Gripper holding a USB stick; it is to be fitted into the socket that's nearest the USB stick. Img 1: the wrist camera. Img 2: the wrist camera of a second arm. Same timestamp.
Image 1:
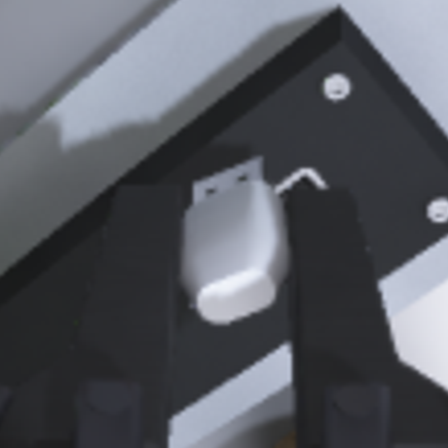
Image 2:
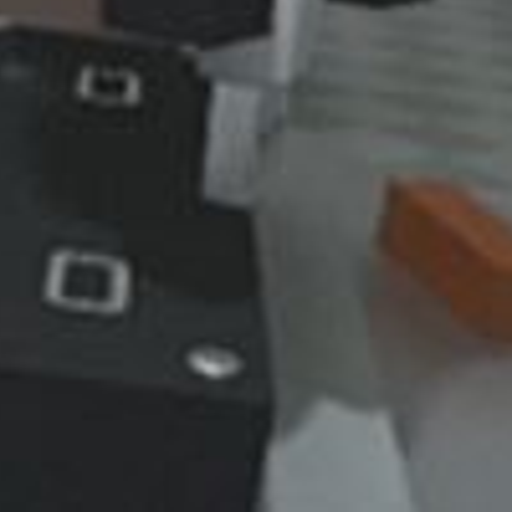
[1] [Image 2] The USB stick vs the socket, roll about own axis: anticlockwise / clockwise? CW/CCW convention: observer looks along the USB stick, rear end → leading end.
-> clockwise
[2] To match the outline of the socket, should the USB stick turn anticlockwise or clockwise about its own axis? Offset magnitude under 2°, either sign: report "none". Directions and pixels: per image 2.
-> anticlockwise
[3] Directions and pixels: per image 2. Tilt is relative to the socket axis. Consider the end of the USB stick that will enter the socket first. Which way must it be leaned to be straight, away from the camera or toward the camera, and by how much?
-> Toward the camera, 4.7°
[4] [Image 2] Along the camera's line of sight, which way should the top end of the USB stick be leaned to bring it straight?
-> Away from the camera
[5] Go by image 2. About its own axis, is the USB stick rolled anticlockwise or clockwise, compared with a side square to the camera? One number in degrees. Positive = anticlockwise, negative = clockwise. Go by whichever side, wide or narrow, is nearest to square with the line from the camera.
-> -13.4
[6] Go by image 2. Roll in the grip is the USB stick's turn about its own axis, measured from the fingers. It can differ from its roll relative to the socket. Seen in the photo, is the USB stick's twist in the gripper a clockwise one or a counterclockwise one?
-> It's a counterclockwise twist.
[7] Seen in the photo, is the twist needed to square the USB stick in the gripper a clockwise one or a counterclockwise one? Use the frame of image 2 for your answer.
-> It's a clockwise twist.
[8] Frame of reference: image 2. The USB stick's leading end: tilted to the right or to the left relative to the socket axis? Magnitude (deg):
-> 3.2° right
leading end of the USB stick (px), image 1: [231, 181]
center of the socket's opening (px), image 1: [287, 204]
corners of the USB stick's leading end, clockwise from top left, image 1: [192, 184], [260, 155], [271, 179], [203, 206]
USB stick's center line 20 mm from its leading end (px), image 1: [234, 240]
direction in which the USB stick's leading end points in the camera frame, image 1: [-0.02, -0.46, 0.89]
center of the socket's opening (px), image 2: [88, 281]
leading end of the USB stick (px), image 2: [240, 184]
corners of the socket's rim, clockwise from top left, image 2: [64, 257], [116, 264], [113, 306], [58, 299]
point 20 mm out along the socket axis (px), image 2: [119, 82]
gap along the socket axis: 12 mm
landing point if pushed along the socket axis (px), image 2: [219, 299]
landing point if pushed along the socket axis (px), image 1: [237, 152]
